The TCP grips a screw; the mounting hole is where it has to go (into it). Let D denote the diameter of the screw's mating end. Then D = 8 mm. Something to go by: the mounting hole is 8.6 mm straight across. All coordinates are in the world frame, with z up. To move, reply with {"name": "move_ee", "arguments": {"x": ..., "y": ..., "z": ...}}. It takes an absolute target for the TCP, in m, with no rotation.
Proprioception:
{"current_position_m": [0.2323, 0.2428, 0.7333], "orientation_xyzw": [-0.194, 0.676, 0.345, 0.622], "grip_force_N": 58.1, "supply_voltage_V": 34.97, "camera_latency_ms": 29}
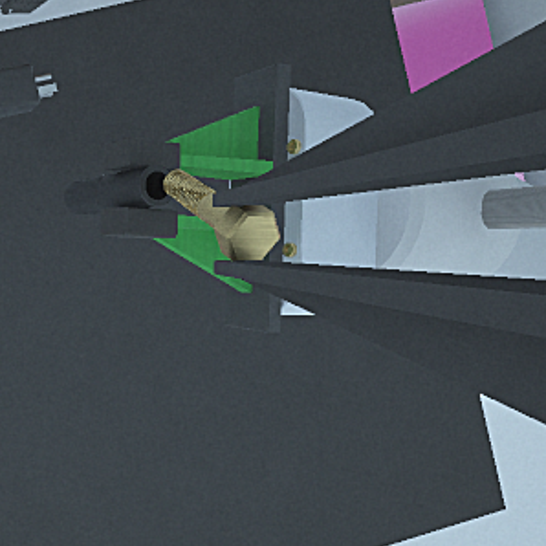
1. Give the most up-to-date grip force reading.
58.1 N
